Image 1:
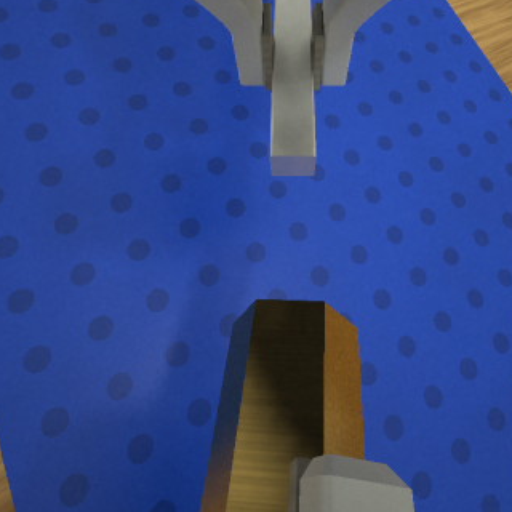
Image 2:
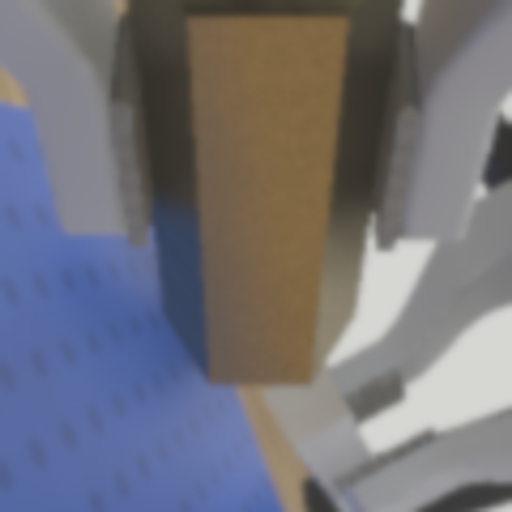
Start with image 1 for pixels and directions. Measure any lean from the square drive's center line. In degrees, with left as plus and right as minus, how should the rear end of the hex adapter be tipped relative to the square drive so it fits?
-4°

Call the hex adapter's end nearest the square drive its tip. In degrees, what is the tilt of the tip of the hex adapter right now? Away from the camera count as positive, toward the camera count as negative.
+18°

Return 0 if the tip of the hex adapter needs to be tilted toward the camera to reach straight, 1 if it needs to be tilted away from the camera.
0

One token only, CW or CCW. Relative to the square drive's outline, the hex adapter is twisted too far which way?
CCW
